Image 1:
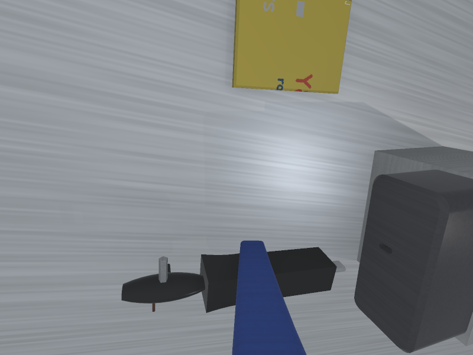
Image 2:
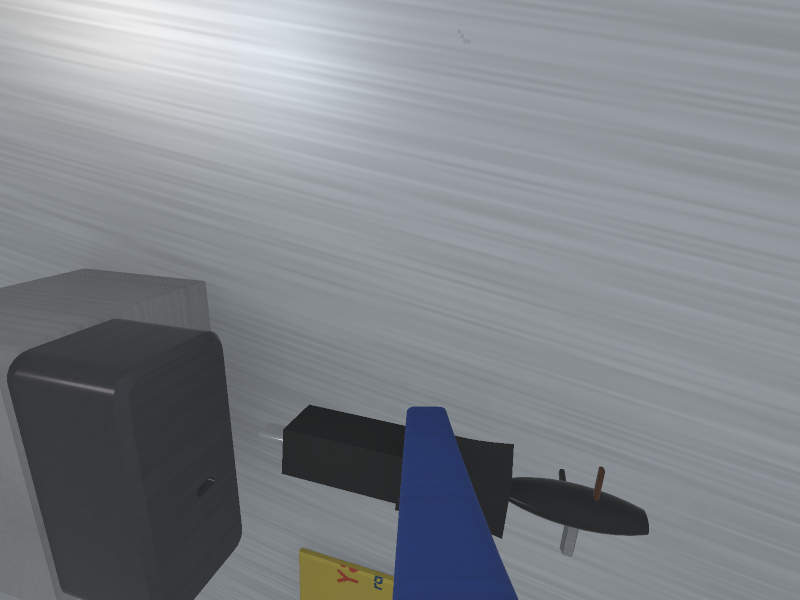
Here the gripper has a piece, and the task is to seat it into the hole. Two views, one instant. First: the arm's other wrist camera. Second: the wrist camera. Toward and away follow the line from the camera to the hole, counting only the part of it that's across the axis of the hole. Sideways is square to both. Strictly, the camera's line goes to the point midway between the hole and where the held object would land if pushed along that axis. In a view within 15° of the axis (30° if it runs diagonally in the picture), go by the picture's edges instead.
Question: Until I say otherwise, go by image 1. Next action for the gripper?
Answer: Swing the piece's tail end 4° toward the bottom of the picture, pivoting on its tip. Turn it 4° anticlockwise, as seen from its tail end. Move the piece 2.3 mm toward the top of the picture and 10.7 mm toward the viewer. Then push it straight in.
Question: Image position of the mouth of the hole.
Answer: [385, 248]
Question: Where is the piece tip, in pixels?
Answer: [341, 265]
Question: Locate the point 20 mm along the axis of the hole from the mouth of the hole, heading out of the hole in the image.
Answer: [323, 260]
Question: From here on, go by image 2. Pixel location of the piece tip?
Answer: [264, 430]
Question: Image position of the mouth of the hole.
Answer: [206, 486]
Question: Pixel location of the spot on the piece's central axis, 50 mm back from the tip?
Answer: [562, 501]
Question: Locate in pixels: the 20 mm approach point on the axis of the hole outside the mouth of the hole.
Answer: [310, 513]
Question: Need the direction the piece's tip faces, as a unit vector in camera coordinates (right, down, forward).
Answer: [-0.96, -0.15, 0.23]
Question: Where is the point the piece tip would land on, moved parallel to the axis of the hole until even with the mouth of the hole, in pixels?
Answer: [226, 422]
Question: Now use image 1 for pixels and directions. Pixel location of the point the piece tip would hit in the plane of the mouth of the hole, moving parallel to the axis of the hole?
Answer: [362, 261]
